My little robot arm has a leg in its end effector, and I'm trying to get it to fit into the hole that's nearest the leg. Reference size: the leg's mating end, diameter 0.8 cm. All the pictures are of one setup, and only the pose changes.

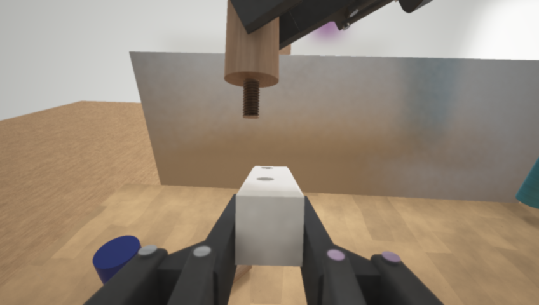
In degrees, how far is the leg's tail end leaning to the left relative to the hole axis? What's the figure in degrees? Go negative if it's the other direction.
0
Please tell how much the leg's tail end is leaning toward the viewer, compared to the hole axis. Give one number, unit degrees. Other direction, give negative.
-2

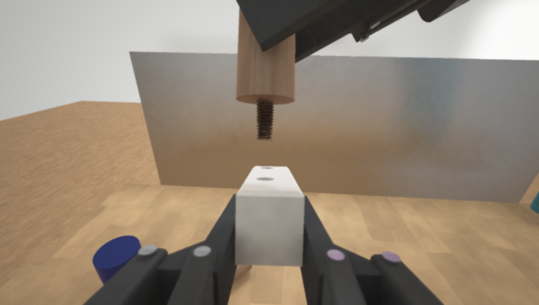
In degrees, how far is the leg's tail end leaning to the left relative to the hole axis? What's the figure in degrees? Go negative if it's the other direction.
0
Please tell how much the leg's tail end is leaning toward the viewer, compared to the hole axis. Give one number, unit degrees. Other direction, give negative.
0
